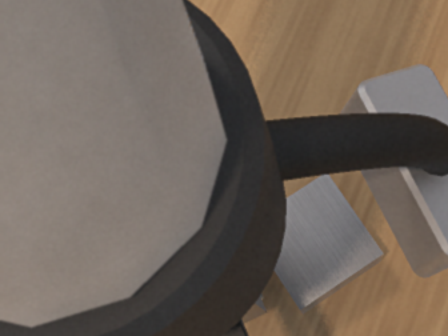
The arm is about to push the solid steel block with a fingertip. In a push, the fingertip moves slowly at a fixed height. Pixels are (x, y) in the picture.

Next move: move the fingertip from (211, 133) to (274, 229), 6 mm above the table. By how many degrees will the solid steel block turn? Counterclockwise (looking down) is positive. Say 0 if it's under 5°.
8

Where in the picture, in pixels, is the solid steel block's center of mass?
(314, 243)

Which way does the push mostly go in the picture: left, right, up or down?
down
